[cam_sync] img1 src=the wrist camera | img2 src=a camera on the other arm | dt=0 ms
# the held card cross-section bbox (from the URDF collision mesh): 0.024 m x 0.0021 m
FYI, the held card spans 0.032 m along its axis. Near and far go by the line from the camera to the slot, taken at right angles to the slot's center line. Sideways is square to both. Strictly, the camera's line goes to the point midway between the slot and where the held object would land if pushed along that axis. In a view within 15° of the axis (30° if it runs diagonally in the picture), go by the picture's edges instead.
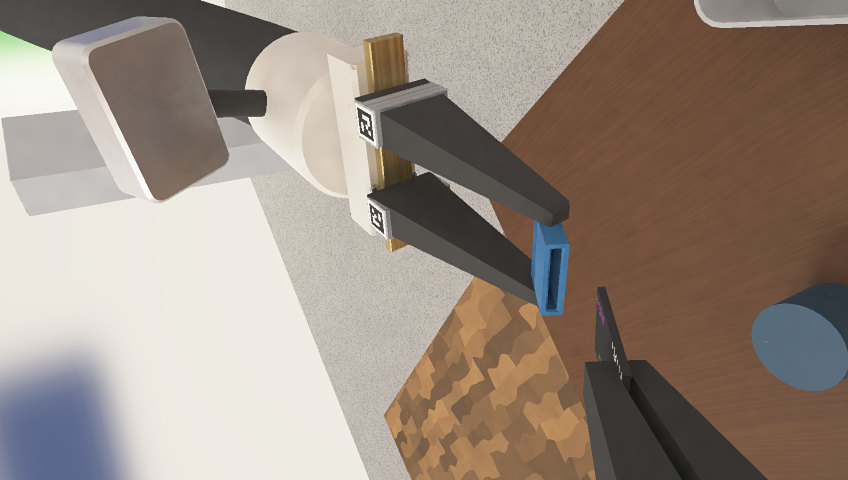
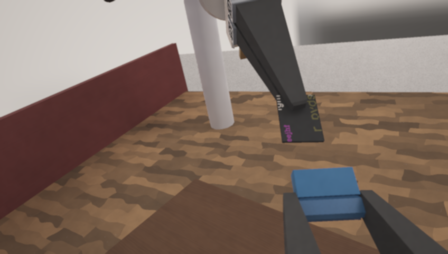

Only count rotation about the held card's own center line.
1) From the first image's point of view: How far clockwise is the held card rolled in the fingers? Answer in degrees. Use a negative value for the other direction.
-4
